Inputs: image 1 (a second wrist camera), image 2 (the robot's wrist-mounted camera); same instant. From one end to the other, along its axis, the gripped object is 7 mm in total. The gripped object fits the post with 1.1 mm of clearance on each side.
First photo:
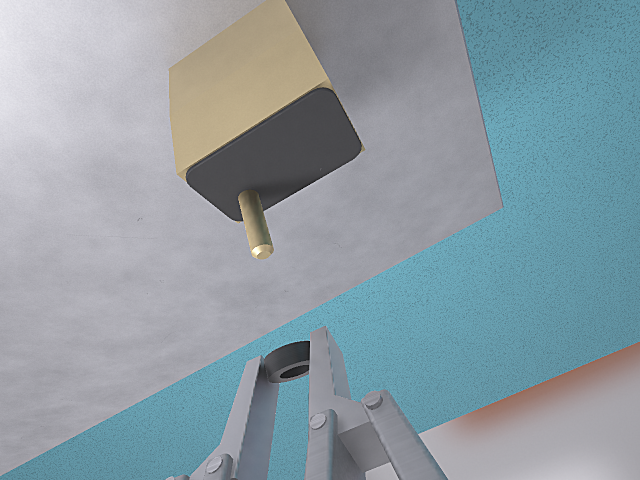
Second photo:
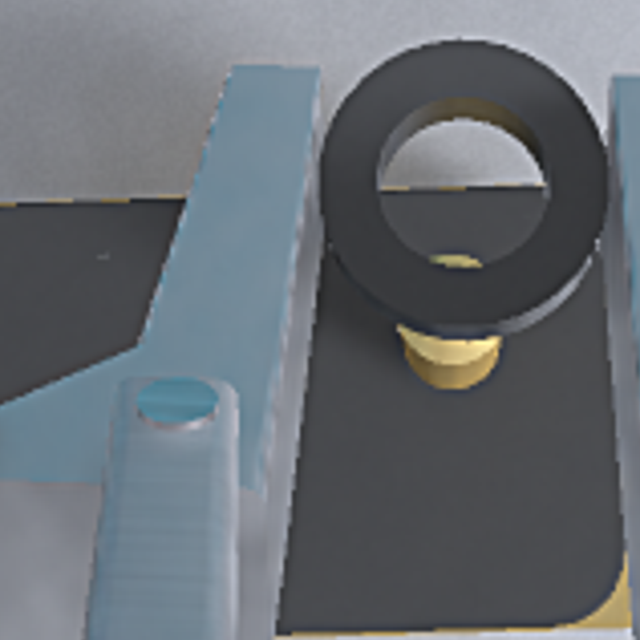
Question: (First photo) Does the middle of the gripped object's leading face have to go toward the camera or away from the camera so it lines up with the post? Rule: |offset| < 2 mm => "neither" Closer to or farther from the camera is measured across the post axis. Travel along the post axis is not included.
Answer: toward

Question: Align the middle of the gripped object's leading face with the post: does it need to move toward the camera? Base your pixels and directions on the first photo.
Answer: yes

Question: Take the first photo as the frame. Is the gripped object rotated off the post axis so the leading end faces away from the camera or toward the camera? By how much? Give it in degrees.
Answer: 3.0° toward

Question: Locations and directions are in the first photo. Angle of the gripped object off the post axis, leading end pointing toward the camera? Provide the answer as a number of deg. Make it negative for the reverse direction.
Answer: 3.0
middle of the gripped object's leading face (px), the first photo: (290, 352)
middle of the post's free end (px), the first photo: (263, 255)
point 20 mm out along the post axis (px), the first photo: (273, 294)
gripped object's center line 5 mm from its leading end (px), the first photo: (294, 365)
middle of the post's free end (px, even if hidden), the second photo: (451, 307)
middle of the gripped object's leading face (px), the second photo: (462, 201)
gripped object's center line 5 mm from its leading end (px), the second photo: (463, 187)
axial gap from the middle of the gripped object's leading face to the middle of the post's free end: 44.2 mm
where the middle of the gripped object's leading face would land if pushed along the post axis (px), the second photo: (460, 268)
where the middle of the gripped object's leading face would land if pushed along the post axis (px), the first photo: (266, 259)

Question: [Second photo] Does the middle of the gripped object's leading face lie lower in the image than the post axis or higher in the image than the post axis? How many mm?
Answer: 3.5 mm higher

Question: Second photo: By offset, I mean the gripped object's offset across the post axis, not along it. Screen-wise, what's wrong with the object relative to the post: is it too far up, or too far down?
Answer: It's too far up on the screen.
